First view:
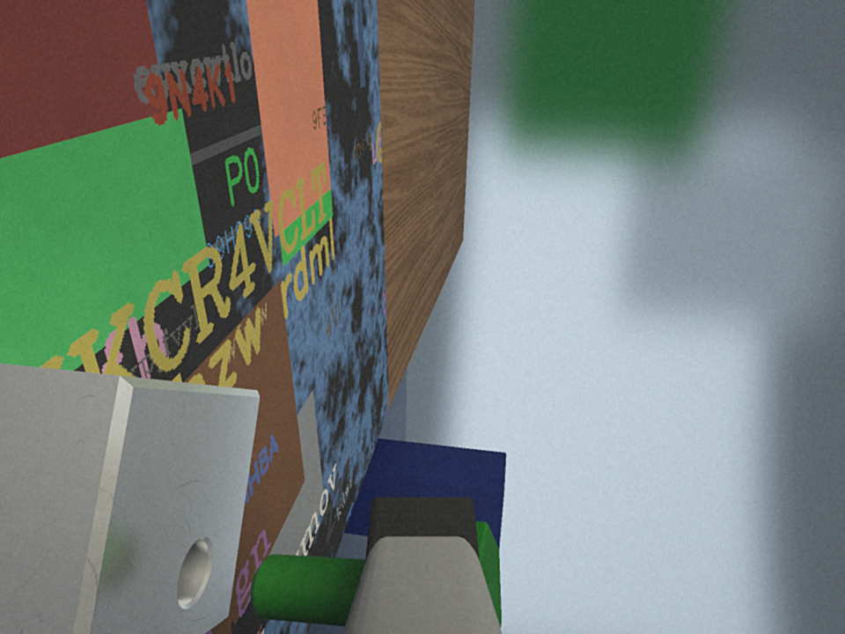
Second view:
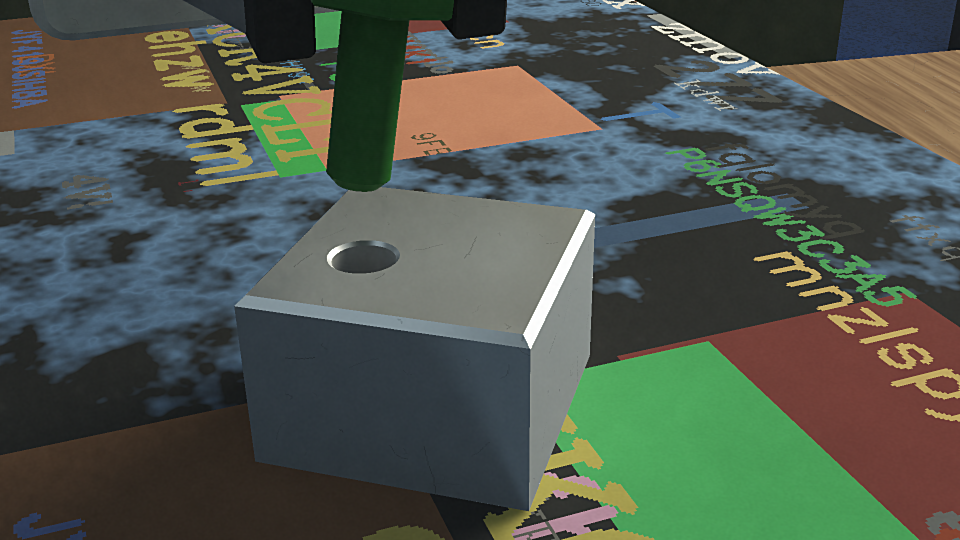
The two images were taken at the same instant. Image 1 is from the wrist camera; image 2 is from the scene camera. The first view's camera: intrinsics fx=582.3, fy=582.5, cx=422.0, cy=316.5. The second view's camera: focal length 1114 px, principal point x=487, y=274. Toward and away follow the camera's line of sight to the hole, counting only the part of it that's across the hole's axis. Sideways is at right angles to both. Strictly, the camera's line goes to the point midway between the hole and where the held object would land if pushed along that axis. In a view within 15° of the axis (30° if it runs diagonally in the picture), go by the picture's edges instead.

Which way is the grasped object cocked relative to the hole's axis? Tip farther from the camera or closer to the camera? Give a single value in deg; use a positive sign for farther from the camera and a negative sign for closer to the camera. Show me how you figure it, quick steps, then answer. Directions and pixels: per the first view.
Tip at x=261, y=585
10 mm back along its center line: x=306, y=588
If it were straight, that would be at x=309, y=592
The difference has a component of 2.5 px closer to the camera
At about 1.37 px/mm, that's 2.5 / 1.37 = 1.8 mm
Its tail end leans asin(1.8 / 10) = 10° that way, so its tip points farther from the camera
Answer: 10
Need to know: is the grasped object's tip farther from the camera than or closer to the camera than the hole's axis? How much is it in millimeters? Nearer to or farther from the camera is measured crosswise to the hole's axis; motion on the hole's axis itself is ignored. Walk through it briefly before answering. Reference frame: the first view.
The first view: tip at x=261, y=585, hole at x=196, y=571
The second view: tip at x=357, y=184, hole at x=363, y=256
Let g be the gap along the axis, d the offset away from the first view's camera, and s the offset downward in the first view
s ≈ 0.6 mm
In the first view it looks 12.9 mm out along the axis: 0.9 g + 0.43 d = 12.9
In the second view it looks 13.2 mm out along the axis: 0.89 g - 0.34 d + 0.3 s = 13.2
Solving: g = 14.5 mm, d = -0.3 mm
Answer: closer, 0.3 mm
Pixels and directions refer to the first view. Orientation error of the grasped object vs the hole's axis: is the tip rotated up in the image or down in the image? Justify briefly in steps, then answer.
Tip at x=261, y=585
10 mm back along its center line: x=306, y=588
If it were straight, that would be at x=309, y=592
The difference has a component of 3.6 px up in the image
At about 5.67 px/mm, that's 3.6 / 5.67 = 0.6 mm
Its tail end leans asin(0.6 / 10) = 3° that way, so its tip points down in the image
Answer: down
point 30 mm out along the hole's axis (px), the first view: x=337, y=593
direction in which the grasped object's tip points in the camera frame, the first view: [-0.96, 0.06, 0.27]
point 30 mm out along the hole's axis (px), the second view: x=352, y=105
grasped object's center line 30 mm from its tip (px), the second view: x=375, y=21
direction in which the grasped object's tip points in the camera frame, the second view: [-0.14, 0.92, 0.36]
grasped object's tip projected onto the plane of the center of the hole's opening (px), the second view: x=362, y=254
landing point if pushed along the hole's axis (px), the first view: x=194, y=575
